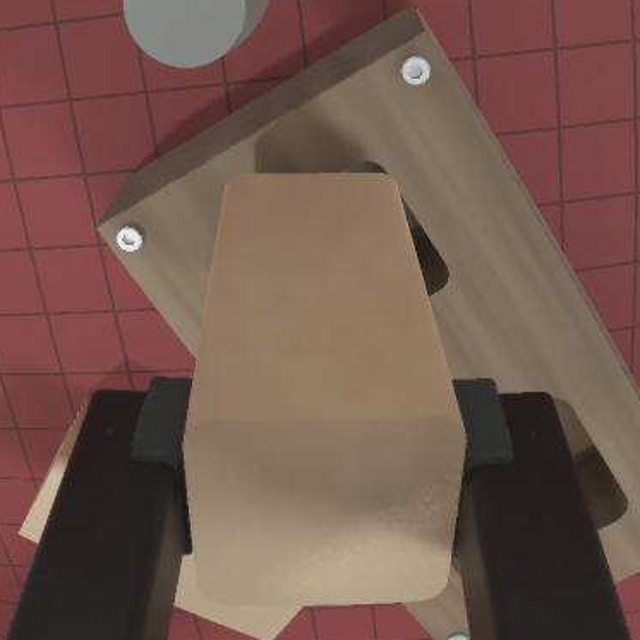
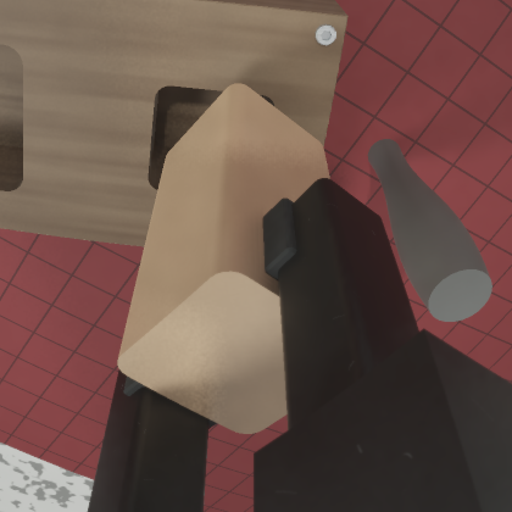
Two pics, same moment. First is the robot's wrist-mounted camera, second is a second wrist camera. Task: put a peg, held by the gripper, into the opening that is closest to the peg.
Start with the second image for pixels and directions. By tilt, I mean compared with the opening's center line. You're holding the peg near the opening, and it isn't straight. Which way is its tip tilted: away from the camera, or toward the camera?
toward
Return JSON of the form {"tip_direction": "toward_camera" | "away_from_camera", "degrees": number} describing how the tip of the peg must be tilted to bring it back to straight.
{"tip_direction": "away_from_camera", "degrees": 2}
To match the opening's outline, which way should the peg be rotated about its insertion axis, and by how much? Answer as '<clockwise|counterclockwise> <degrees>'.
counterclockwise 32
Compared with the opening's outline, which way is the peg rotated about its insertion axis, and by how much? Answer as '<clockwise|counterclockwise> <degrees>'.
clockwise 32
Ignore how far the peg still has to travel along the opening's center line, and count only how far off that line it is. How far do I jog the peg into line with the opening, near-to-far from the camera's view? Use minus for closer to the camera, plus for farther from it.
+0.7 mm
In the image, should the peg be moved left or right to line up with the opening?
Left
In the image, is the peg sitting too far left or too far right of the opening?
Right
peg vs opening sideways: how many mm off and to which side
9.1 mm, right
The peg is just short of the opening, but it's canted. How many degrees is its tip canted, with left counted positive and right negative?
-4°
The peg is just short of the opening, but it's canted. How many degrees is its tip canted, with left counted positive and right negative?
-4°
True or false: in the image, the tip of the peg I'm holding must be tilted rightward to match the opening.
False
